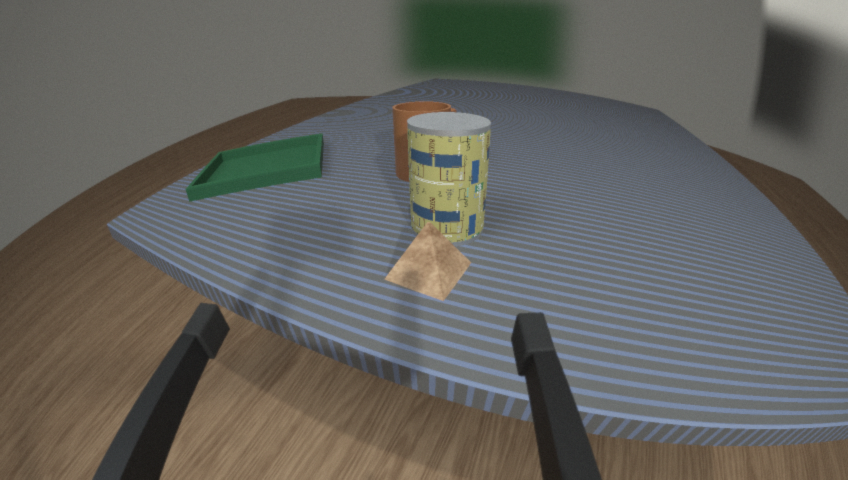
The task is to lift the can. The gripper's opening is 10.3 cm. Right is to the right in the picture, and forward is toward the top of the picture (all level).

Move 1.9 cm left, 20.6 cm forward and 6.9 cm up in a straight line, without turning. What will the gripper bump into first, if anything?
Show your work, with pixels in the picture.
Path of the gripper's tip: (355, 326) to (370, 62)
Height above the table: 9.6 cm to 16.5 cm
Nothing is in the way.
Answer: Nothing
